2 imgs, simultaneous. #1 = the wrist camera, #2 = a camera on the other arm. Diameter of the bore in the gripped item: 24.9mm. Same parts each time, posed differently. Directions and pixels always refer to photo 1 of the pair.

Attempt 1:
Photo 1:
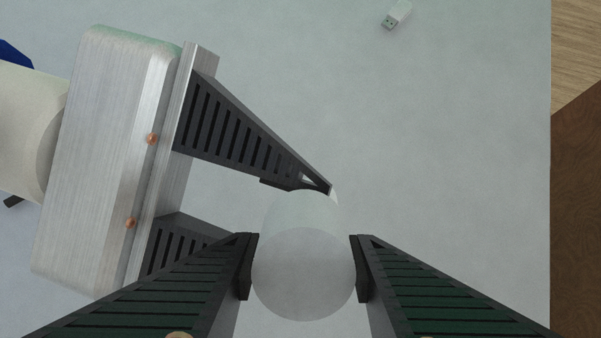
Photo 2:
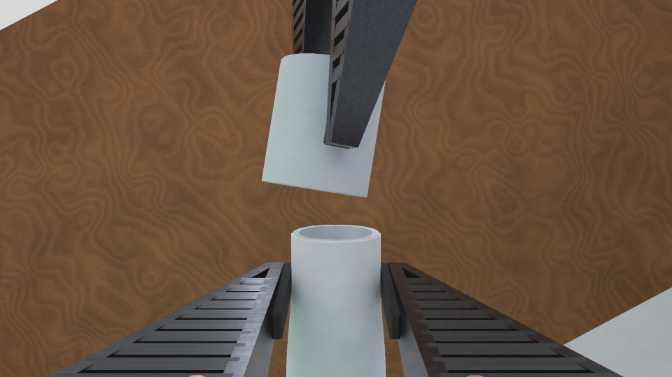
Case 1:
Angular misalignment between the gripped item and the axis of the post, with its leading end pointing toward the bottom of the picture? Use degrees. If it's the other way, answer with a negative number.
-10
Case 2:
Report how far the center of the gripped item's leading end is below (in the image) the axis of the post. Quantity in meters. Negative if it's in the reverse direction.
-0.0056
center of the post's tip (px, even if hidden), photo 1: [304, 236]
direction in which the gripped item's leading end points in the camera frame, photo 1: [0.02, -0.26, 0.96]

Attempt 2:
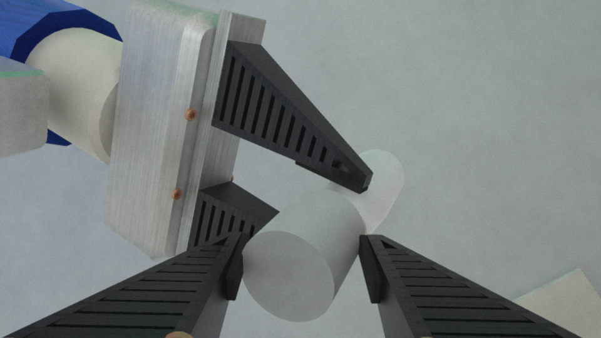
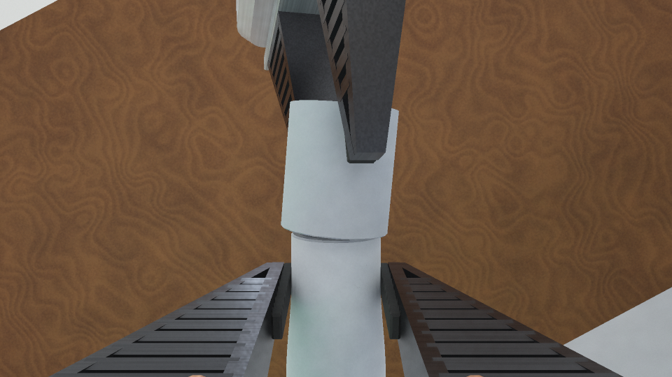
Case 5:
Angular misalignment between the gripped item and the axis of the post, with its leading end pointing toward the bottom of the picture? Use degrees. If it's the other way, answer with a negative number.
-5
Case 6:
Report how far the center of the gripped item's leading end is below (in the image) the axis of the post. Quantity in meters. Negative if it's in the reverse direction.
-0.0011
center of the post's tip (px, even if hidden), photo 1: [331, 229]
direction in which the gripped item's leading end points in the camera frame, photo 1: [0.39, -0.31, 0.87]
